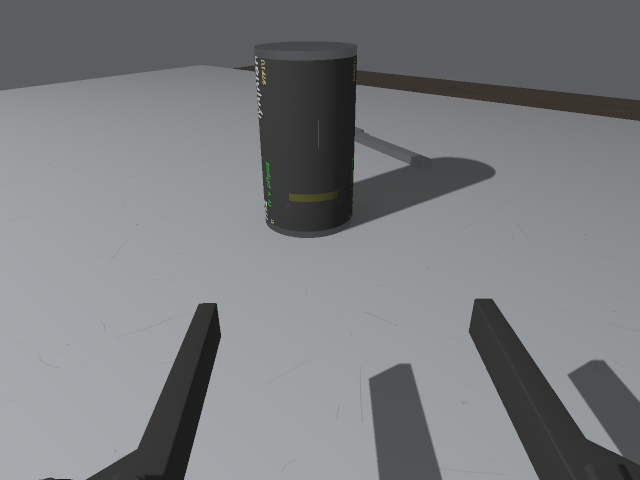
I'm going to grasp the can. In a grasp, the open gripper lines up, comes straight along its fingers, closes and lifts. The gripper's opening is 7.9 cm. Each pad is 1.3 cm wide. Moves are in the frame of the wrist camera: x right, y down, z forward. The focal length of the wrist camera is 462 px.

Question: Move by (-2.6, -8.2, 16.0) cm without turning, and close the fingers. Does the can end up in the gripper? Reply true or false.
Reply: false

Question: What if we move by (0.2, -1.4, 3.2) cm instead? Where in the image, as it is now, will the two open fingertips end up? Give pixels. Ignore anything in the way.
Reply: (243, 269) and (450, 266)

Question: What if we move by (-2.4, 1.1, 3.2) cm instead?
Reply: (172, 335) and (380, 331)

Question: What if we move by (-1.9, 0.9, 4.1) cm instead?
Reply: (194, 326) and (392, 322)

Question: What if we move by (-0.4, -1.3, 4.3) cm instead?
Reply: (232, 269) and (427, 266)

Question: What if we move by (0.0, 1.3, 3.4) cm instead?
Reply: (238, 339) and (442, 336)

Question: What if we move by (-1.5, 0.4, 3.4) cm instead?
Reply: (199, 315) and (404, 311)

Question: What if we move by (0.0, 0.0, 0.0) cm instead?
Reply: (219, 321) and (471, 317)
